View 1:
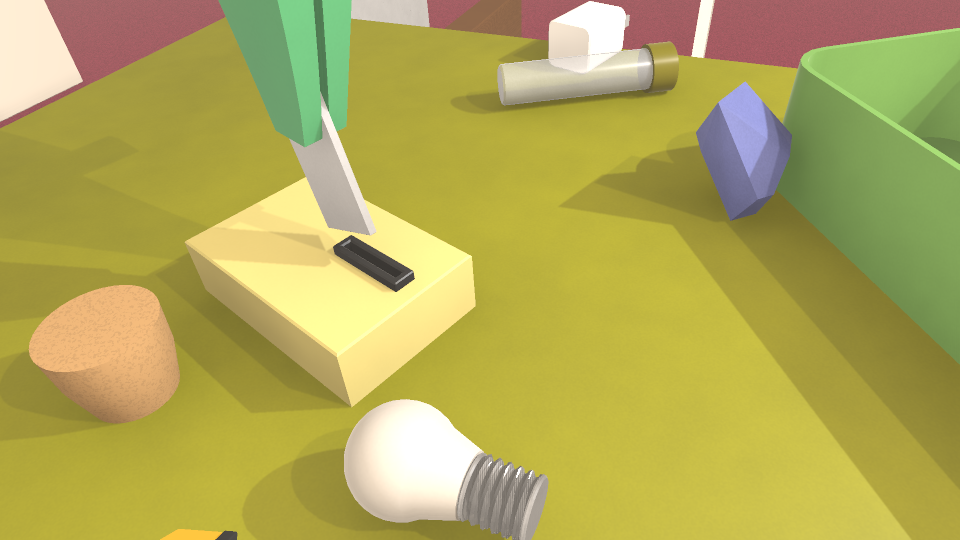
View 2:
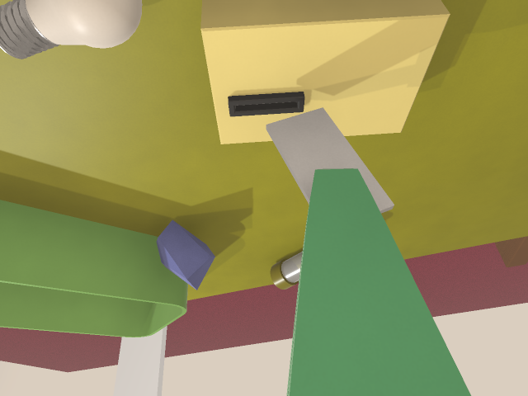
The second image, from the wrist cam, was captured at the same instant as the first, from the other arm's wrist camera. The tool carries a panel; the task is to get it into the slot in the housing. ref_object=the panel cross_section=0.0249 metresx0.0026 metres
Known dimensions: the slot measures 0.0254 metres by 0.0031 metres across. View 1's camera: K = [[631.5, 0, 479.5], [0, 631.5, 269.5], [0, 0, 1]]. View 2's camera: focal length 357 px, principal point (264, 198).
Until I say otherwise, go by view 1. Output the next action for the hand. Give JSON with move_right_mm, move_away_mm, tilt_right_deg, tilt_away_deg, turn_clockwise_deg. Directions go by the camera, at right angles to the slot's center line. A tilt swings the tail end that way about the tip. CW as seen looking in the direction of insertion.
{"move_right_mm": 4.4, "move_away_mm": -10.0, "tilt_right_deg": 9, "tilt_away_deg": -15, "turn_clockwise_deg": 0}
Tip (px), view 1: (351, 229)
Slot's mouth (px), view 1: (371, 257)
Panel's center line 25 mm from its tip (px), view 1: (321, 158)
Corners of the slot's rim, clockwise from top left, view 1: (343, 245), (350, 240), (402, 271), (395, 276)
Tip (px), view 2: (294, 117)
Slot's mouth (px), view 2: (266, 107)
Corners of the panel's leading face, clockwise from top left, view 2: (265, 124), (322, 107), (321, 111), (265, 129)
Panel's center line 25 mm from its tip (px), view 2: (323, 162)
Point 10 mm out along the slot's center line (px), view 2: (268, 124)
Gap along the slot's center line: 5.1 mm
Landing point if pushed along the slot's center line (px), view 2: (293, 109)
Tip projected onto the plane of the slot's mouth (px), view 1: (354, 242)
